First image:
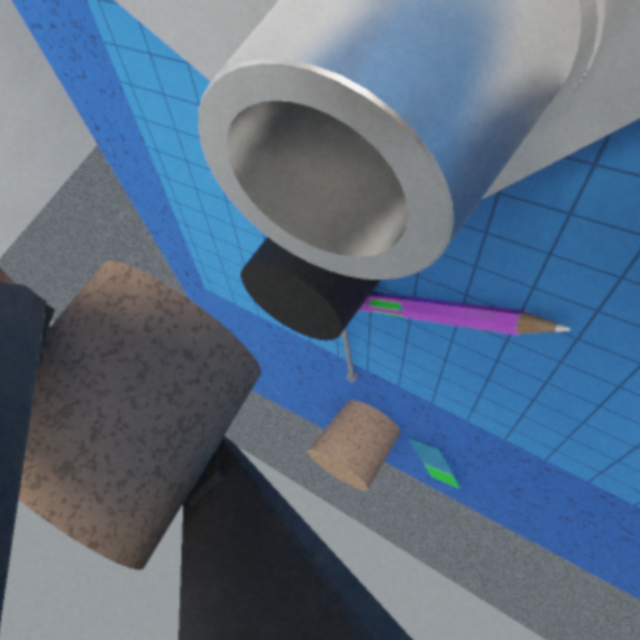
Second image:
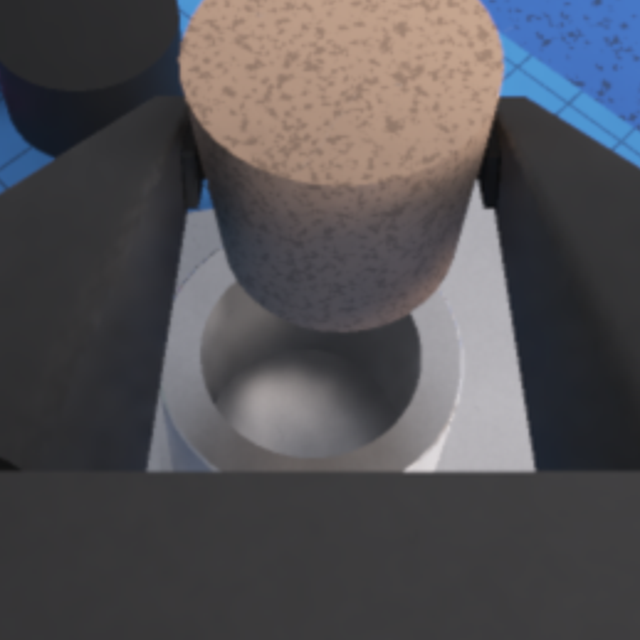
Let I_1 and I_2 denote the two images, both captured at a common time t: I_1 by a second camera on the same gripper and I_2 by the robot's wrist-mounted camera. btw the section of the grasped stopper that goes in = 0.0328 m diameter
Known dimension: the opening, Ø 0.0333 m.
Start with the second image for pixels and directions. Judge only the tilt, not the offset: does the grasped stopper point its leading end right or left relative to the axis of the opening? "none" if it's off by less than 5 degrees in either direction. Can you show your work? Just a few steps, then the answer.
Leading end at (339, 227)
30 mm back along its center line: (341, 78)
If it were straight, that would be at (356, 85)
The difference has a component of 15.3 px left
At about 9.09 px/mm, that's 15.3 / 9.09 = 1.7 mm
Its back end leans asin(1.7 / 30) = 3° that way, so its leading end points right
Final answer: none
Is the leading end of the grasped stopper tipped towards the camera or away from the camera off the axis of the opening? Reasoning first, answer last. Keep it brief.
If it were straight, the grasped stopper would be seen about 31° from end-on
It's seen about 33° from end-on
Its back end leans 33 - 31 = 2° away from the camera, so its leading end points towards the camera
Final answer: towards
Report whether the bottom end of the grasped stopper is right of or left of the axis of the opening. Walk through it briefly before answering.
Leading end at (339, 227), opening at (311, 351)
Gap along the axis ≈ 31.1 mm
Pushed straight in, it lands at (327, 333)
Its miss has a component of 14.1 px right
Scale that way ≈ 6.64 px/mm
Offset = 14.1 / 6.64 = 2.1 mm
Final answer: right
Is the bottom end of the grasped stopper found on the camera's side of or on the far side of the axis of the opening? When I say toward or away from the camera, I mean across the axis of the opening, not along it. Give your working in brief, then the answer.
The second image: leading end at (339, 227), opening at (311, 351)
The first image: leading end at (179, 322), opening at (309, 186)
Let g be the gap along the axis, d the offset away from the second image's camera, and s the offset to the right in the second image
s ≈ 2.1 mm
In the second image it looks 16.2 mm out along the axis: 0.43 g + 0.9 d - 0.01 s = 16.2
In the first image it looks 27.3 mm out along the axis: 0.84 g + 0.49 d - 0.21 s = 27.3
Solving: g = 31.2 mm, d = 3.1 mm
Final answer: far side
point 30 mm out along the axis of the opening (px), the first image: (201, 326)
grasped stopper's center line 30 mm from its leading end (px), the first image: (69, 476)
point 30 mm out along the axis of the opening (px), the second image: (321, 250)
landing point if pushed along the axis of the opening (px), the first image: (290, 181)
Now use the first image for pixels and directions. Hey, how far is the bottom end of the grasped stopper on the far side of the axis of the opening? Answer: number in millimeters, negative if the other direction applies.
+2.1
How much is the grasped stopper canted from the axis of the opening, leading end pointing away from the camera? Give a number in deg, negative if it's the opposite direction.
-3
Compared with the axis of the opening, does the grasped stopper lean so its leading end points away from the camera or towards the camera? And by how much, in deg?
towards, 3 degrees
